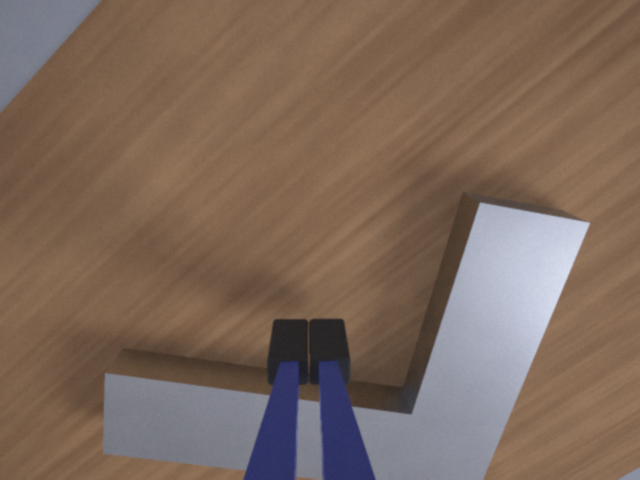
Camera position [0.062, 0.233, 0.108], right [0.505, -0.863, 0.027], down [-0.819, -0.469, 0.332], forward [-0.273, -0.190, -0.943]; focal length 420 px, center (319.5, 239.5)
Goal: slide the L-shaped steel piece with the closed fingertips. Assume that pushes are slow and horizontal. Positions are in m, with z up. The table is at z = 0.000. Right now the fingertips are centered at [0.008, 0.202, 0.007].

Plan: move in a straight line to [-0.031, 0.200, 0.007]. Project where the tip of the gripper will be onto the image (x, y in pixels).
[249, 432]

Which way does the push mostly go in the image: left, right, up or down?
down

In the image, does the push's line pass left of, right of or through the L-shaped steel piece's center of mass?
Left of it

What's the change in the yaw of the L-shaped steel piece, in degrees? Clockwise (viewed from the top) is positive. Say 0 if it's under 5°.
-18
